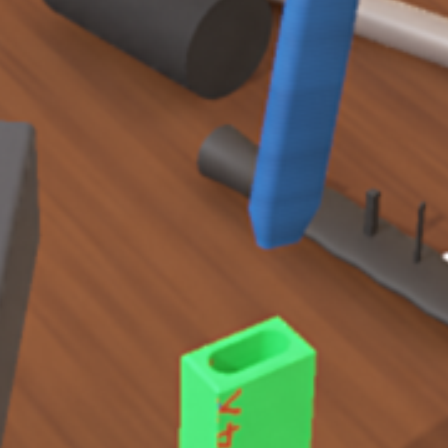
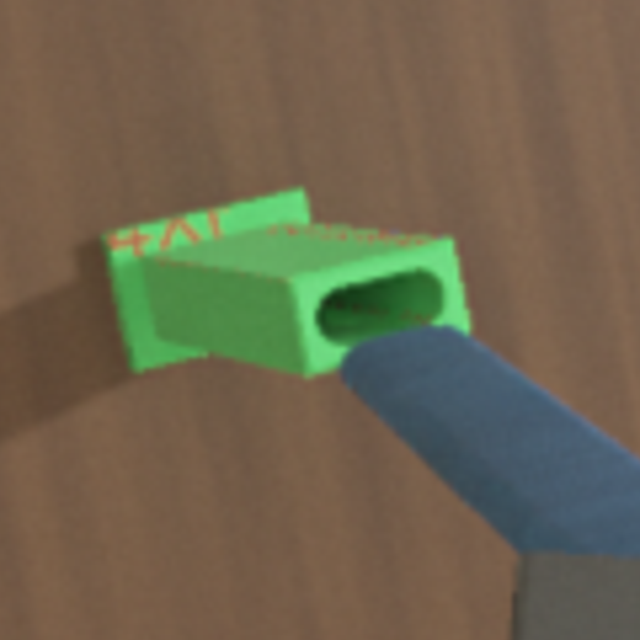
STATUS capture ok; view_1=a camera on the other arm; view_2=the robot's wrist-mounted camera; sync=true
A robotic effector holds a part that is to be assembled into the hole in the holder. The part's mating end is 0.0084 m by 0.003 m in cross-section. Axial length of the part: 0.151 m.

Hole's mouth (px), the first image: [249, 351]
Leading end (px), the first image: [278, 241]
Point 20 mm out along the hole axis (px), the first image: [254, 191]
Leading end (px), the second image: [391, 347]
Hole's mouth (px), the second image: [381, 307]
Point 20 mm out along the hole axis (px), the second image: [493, 326]
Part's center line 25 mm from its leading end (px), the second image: [472, 415]
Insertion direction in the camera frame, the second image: [-0.33, -0.08, 0.94]
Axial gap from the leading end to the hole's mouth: 0.0118 m
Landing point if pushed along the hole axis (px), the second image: [330, 335]
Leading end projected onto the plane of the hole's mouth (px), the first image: [274, 333]
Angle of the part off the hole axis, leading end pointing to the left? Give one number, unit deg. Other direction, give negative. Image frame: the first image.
+7
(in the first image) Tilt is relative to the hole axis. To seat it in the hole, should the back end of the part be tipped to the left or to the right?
left
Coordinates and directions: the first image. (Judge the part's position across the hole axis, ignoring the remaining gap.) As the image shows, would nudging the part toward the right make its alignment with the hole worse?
Yes
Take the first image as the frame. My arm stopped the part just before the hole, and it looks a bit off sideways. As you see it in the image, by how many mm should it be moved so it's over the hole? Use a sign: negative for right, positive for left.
+2.5 mm
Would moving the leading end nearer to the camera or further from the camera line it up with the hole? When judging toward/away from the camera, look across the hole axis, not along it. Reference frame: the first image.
Nearer
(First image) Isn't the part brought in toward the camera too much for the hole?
No
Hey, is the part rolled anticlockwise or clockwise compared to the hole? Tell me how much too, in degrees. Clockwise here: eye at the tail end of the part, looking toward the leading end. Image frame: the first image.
Anticlockwise, 2 degrees
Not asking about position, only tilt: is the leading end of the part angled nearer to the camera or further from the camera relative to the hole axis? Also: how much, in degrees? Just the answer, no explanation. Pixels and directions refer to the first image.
Nearer, 8 degrees
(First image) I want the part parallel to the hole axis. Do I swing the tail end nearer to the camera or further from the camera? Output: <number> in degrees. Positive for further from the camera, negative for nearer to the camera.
-8
